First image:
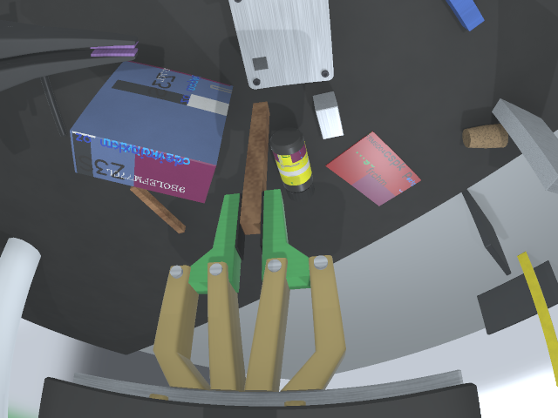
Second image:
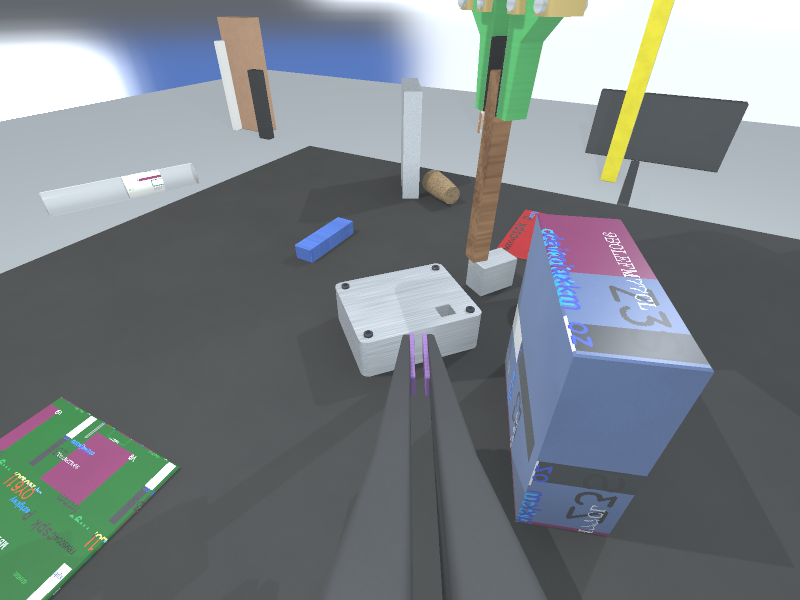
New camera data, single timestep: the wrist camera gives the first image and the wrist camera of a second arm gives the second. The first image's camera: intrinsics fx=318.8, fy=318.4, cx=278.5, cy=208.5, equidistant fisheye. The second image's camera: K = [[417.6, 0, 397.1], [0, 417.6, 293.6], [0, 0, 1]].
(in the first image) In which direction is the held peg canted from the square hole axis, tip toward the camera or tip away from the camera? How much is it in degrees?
toward, 1 deg
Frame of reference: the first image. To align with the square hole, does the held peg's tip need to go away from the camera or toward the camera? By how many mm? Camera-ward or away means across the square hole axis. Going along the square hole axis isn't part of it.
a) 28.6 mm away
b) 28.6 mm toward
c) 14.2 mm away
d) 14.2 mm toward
d
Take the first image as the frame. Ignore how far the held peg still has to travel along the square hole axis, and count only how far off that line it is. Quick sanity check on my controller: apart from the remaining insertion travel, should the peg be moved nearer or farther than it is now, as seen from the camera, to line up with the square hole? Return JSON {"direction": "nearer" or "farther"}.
{"direction": "nearer"}
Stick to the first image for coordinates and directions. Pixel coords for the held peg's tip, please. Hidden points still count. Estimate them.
(261, 107)
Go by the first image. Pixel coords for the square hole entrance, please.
(260, 63)
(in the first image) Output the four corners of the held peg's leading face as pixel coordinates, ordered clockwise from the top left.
(254, 103), (266, 101), (268, 111), (256, 113)
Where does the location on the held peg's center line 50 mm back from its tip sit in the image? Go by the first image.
(256, 168)
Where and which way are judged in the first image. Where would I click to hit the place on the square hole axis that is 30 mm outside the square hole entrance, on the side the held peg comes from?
(257, 86)
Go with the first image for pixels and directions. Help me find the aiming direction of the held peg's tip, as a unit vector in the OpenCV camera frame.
[0.01, -0.78, 0.62]
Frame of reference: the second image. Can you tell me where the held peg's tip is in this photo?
(476, 258)
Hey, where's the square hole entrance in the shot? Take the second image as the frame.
(445, 310)
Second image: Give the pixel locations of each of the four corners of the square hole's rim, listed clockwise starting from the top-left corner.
(434, 307), (449, 304), (456, 313), (441, 316)
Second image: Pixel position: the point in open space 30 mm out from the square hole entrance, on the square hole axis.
(449, 262)
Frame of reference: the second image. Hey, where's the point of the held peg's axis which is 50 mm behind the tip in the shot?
(491, 158)
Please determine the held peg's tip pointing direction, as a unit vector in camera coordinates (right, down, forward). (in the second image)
[-0.02, 0.80, 0.60]
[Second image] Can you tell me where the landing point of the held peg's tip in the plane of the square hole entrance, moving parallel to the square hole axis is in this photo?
(469, 305)
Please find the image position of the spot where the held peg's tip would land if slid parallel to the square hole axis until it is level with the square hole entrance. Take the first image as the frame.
(263, 83)
